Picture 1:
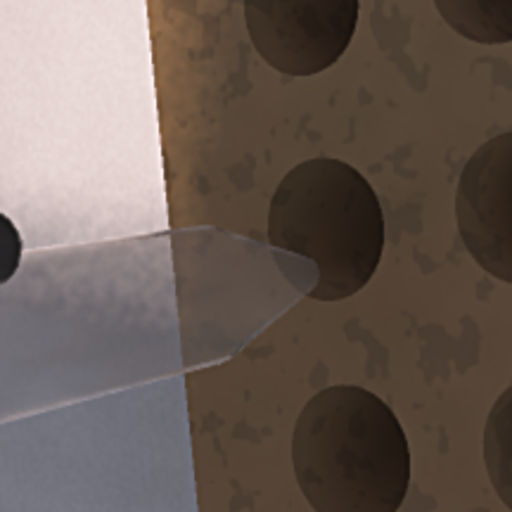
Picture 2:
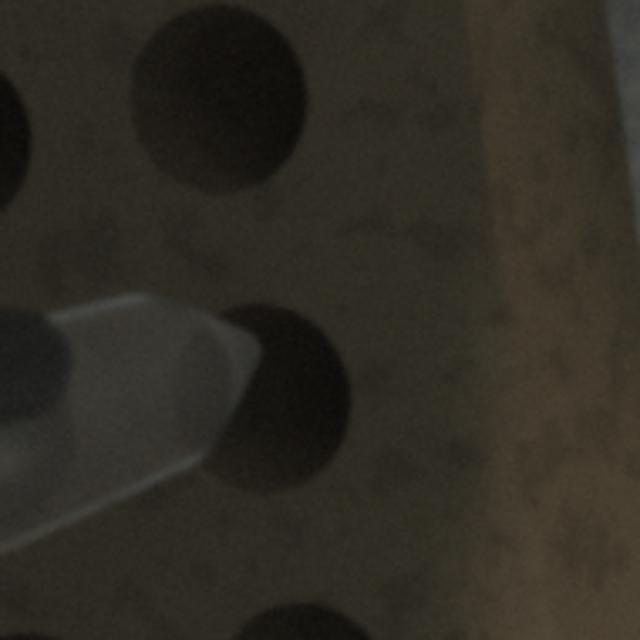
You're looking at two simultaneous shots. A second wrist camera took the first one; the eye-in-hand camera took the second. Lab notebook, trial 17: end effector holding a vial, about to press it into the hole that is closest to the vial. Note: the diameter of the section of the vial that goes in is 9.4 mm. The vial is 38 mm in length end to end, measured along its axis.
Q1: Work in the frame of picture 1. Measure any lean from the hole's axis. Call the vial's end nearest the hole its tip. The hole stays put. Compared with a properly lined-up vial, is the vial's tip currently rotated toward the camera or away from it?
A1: The tip is rotated 5.8° toward the camera.
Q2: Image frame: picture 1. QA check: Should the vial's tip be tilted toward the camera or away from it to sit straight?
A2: The tip should be tilted 5.8° away from the camera.
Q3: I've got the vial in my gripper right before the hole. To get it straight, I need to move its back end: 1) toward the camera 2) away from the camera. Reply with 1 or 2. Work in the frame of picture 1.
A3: 1
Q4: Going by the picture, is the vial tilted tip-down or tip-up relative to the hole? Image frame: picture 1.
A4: tip-down
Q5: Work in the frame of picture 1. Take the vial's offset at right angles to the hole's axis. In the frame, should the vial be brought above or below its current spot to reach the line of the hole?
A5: Above
